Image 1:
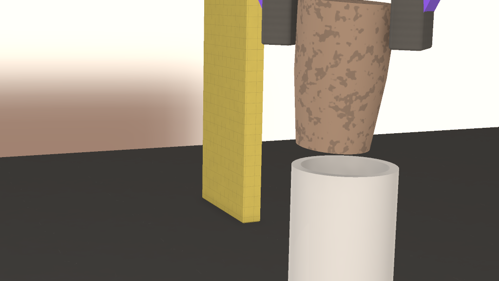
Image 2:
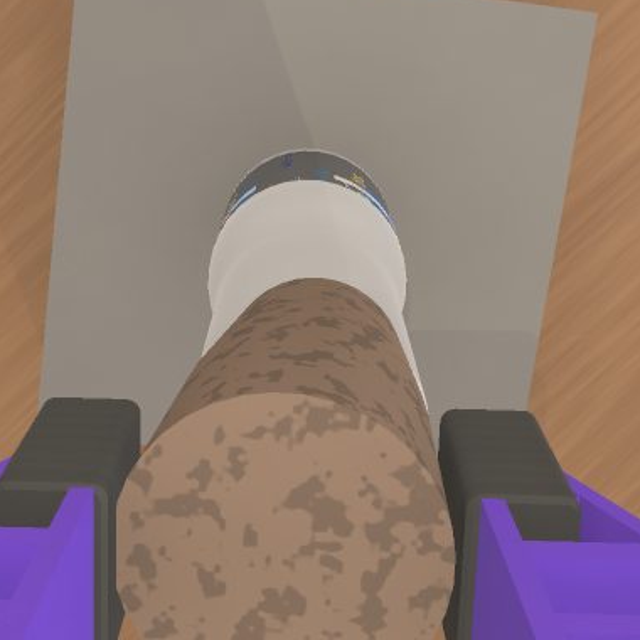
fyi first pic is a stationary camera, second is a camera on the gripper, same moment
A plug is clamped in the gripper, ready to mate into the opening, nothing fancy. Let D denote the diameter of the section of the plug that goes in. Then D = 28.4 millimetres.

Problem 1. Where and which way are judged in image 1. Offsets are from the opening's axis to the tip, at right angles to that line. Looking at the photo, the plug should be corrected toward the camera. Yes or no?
No
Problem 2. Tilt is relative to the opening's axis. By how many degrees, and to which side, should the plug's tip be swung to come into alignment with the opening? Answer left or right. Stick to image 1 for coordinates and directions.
4 degrees, right
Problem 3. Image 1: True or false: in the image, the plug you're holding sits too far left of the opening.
True
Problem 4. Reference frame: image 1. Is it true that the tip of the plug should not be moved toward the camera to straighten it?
No
